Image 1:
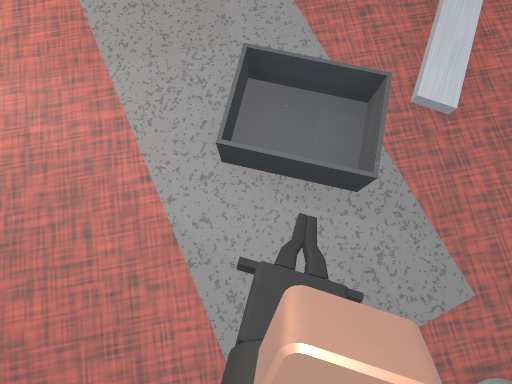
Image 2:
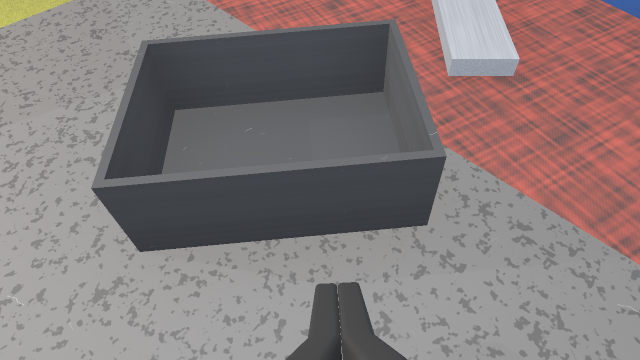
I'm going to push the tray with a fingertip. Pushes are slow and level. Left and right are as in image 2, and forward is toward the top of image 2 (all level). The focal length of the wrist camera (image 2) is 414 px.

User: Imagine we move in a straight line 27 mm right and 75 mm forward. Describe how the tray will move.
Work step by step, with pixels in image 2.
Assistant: The push goes from (337, 296) to (390, 147).
In image 2, it goes mostly up.
The center of mass is at (277, 136). Projected to the push's height, it's at (275, 125).
The push's line passes right of the center of mass.
Pushing up, right of the center of mass, turns it counterclockwise.
Answer: It slides, and turns counterclockwise by about 20° (seen from above).
